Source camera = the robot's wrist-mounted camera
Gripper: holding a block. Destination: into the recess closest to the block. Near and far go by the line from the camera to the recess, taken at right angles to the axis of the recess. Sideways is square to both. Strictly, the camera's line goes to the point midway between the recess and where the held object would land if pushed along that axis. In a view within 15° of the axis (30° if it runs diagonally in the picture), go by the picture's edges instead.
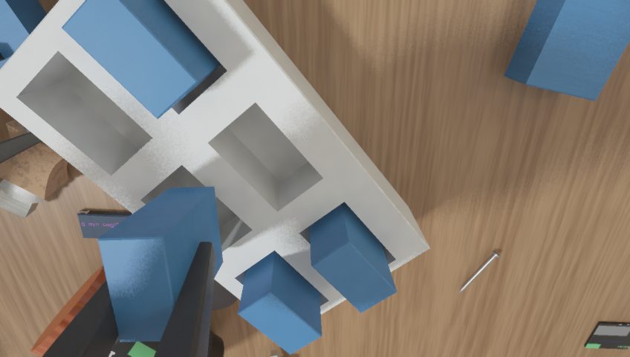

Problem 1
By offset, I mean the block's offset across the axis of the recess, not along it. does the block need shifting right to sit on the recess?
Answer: no
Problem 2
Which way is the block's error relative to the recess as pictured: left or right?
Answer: Right
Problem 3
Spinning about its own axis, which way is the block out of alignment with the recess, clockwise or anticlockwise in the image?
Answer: It's out clockwise.
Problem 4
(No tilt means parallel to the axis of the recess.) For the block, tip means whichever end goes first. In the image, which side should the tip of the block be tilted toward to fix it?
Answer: Left
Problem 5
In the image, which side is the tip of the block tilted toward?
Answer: Right
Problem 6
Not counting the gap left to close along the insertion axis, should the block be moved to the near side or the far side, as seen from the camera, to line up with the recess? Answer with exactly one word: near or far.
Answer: near
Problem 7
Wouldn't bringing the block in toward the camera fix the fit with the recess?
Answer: Yes
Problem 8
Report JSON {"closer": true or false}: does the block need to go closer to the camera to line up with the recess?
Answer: {"closer": true}
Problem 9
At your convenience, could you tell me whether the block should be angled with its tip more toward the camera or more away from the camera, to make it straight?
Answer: Toward
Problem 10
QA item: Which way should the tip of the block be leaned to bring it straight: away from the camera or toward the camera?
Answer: The tip should be leaned 8° toward the camera.
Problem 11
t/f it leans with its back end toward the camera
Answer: true
